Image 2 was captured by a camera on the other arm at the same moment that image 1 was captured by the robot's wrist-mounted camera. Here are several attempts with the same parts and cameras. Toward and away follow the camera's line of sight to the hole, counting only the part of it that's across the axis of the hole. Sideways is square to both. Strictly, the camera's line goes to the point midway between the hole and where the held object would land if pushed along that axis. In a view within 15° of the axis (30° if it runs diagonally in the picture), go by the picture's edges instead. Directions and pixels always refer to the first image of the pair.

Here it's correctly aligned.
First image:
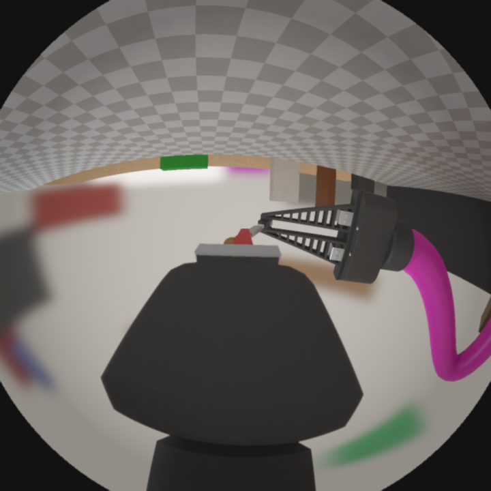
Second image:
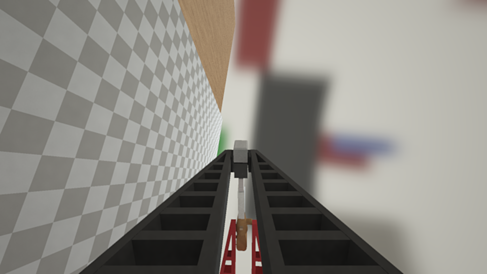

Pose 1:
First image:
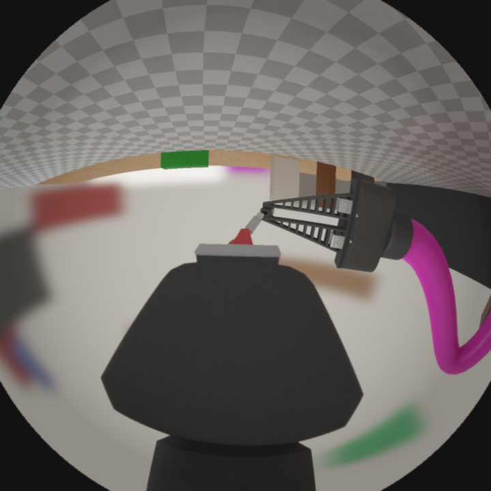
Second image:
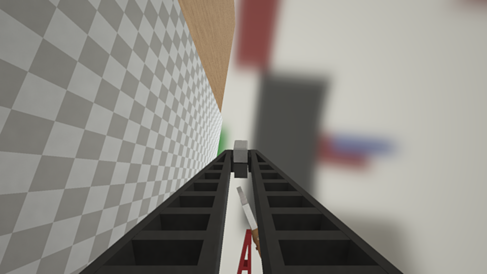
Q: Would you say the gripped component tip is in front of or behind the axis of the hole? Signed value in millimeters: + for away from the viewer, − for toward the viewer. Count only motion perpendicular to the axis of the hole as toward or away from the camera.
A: -1.5
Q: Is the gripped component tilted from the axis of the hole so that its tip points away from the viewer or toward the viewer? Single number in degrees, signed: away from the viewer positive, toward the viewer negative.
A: -9
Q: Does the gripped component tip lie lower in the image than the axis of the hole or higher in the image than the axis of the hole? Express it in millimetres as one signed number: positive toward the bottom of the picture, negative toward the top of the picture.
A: -0.7
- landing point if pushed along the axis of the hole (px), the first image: (265, 211)

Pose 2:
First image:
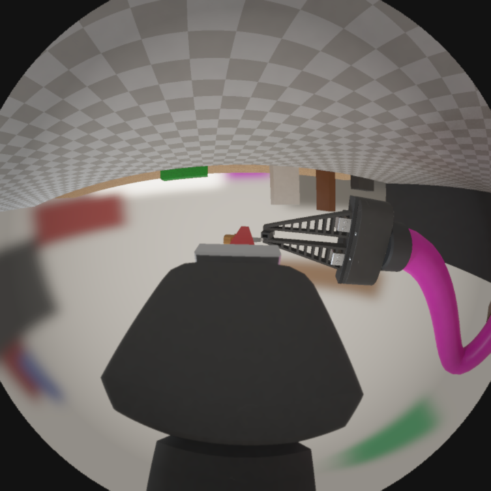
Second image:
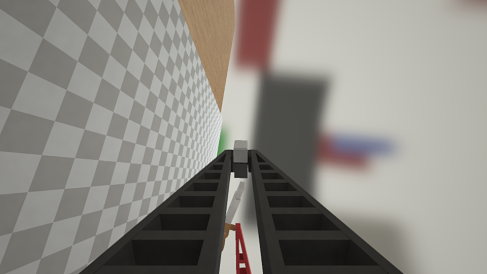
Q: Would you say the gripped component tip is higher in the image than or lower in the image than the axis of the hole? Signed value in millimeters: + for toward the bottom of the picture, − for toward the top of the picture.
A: 0.9
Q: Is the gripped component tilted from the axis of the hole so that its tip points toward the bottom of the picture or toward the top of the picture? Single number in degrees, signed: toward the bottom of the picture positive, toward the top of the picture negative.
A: 18
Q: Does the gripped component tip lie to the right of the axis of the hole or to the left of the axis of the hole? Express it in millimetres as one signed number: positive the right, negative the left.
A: -1.7
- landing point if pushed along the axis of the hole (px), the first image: (263, 236)
